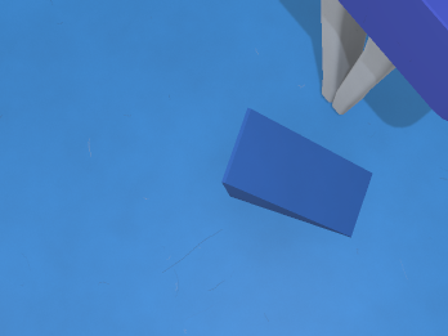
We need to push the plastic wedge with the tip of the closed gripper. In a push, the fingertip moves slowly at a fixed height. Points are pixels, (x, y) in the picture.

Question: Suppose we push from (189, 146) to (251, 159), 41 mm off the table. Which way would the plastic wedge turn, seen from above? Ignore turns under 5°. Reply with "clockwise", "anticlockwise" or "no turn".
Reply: no turn
